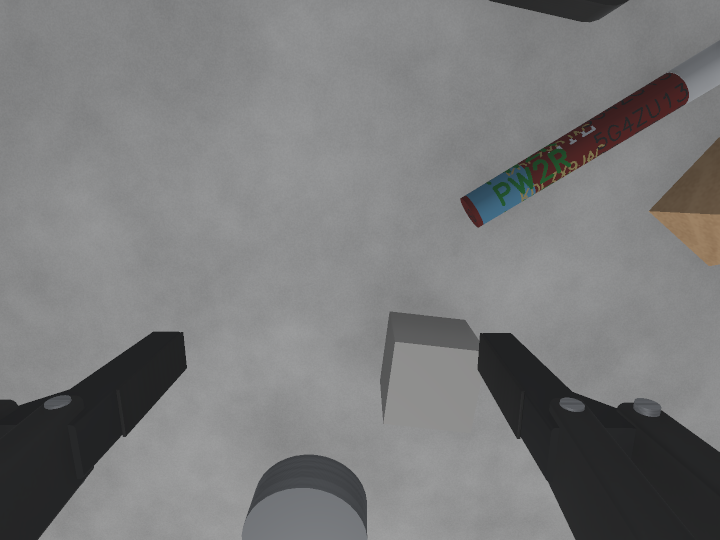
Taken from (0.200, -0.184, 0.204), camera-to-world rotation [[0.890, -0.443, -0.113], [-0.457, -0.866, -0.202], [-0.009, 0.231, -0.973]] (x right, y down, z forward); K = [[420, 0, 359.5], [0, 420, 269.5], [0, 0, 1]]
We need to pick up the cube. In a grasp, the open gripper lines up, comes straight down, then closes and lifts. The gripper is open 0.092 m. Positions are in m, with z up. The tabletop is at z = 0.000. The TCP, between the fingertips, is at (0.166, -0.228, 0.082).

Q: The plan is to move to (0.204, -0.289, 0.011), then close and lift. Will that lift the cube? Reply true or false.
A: true
